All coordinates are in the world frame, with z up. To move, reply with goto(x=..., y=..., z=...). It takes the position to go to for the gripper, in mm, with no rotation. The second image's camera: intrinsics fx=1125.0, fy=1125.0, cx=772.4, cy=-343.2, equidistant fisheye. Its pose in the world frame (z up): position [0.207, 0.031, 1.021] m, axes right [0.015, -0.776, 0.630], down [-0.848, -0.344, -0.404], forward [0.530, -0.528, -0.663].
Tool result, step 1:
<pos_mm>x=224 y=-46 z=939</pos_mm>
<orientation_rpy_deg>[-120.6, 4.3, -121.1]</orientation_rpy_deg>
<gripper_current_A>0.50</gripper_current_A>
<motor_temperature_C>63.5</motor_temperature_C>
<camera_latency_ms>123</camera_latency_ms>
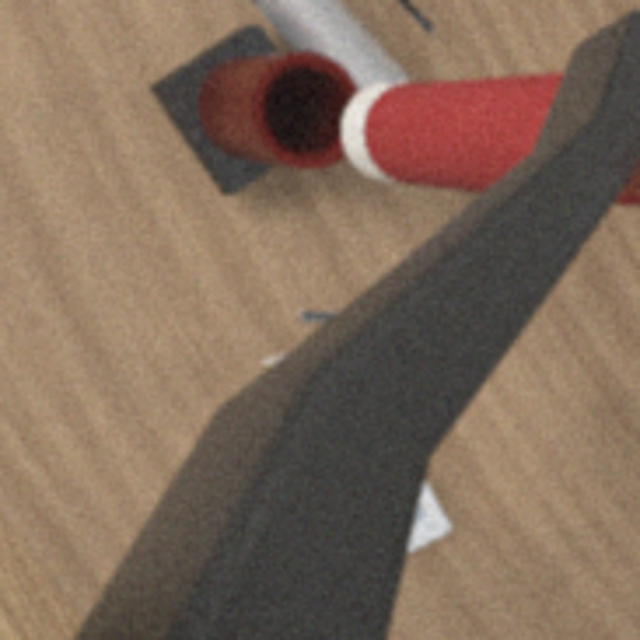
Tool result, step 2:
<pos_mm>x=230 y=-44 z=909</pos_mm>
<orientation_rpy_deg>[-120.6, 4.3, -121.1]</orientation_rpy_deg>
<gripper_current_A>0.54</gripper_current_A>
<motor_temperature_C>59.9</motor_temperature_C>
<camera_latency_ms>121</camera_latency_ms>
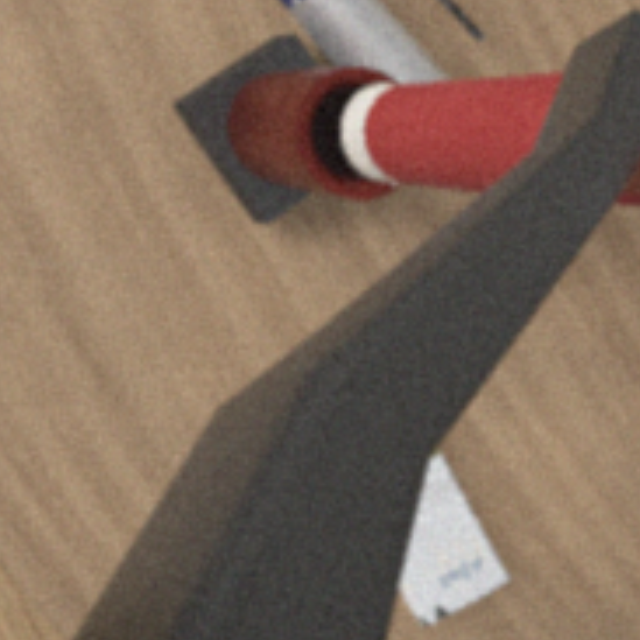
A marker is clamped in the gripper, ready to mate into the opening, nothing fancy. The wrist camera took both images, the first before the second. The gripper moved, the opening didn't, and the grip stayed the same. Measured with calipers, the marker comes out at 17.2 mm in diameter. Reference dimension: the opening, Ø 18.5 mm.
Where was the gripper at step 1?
x=224 y=-46 z=939

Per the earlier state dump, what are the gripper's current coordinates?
x=230 y=-44 z=909

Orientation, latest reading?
[-120.6, 4.3, -121.1]

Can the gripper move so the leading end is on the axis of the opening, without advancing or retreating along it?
goto(x=230, y=-44, z=909)
